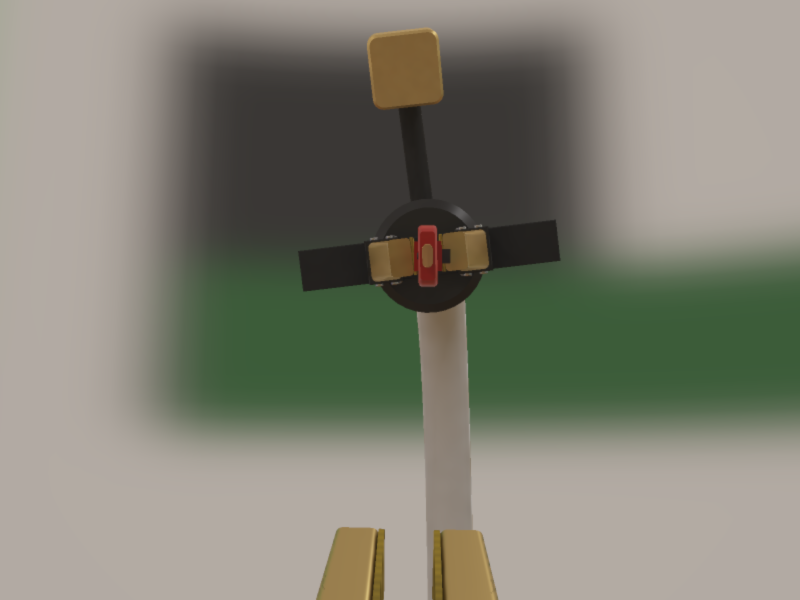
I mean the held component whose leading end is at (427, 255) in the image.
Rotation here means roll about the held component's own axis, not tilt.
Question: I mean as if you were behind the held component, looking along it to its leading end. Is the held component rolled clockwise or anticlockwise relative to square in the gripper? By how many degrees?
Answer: anticlockwise, 6.1 degrees
